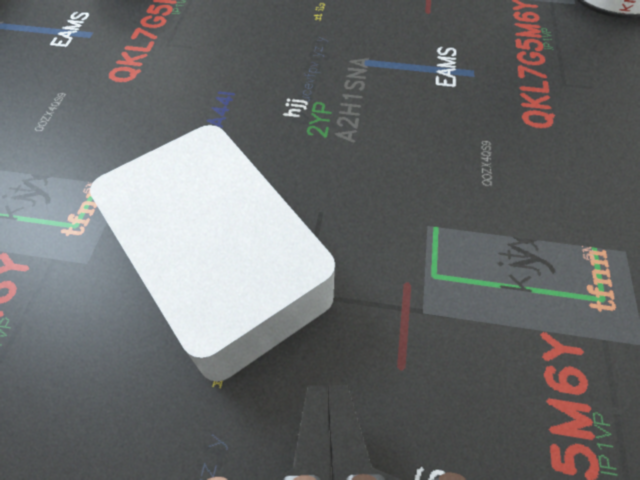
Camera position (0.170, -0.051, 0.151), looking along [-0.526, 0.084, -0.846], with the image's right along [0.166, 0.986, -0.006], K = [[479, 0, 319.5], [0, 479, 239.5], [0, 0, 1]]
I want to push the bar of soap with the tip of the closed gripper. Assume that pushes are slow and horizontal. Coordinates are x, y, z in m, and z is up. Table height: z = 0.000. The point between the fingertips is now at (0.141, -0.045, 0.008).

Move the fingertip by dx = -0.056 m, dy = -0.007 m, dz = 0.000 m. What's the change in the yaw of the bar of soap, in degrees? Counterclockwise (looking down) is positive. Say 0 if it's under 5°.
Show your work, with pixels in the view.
The push goes from (328, 422) to (279, 257).
In the view, it goes mostly up.
The center of mass is at (213, 242). Projected to the push's height, it's at (215, 247).
The push's line passes right of the center of mass.
Pushing up, right of the center of mass, turns it counterclockwise.
Answer: 22

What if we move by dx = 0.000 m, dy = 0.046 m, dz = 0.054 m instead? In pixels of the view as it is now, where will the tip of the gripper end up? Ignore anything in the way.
(560, 323)

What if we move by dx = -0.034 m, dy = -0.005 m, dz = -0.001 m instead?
(292, 316)

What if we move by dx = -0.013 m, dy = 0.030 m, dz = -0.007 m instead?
(414, 367)
